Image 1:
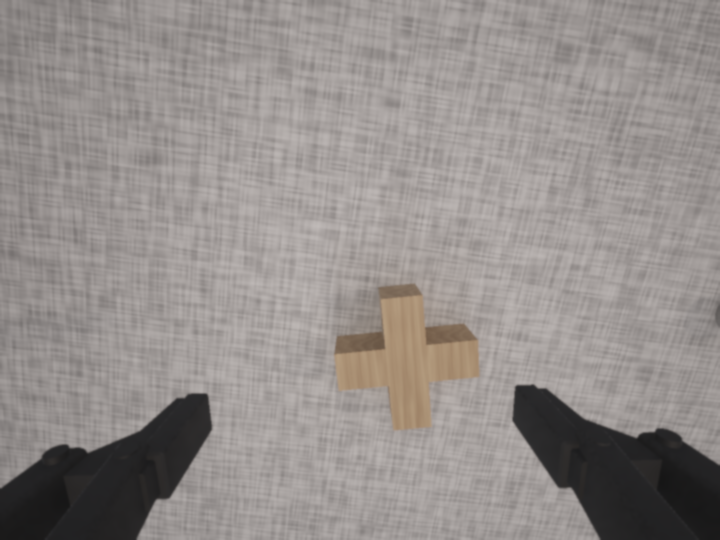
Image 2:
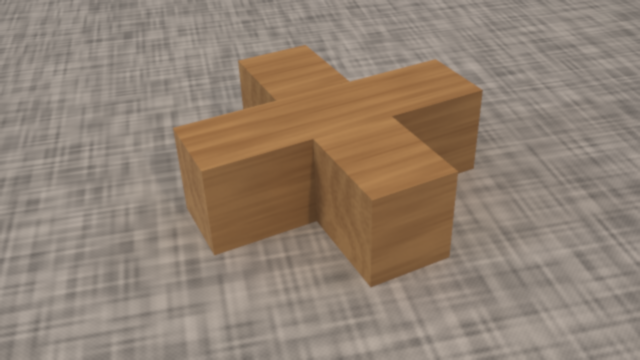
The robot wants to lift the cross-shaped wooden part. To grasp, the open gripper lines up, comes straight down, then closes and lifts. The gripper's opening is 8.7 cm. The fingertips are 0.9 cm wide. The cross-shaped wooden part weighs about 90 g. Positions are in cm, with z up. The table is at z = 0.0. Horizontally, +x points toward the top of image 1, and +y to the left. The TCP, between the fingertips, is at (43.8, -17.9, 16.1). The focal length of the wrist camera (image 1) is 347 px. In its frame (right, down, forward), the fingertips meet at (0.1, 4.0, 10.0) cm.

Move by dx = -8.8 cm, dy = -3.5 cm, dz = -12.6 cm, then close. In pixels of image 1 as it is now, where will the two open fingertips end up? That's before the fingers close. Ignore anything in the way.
(346, 414) and (471, 410)

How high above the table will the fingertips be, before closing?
3.5 cm

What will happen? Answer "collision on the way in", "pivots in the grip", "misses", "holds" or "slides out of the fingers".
misses

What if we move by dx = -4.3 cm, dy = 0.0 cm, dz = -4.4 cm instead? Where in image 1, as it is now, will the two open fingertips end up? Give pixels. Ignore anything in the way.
(261, 436) and (459, 431)

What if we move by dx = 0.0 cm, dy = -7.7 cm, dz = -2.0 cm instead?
(457, 375) and (708, 368)

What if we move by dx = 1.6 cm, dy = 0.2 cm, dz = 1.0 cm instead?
(181, 378) and (529, 368)
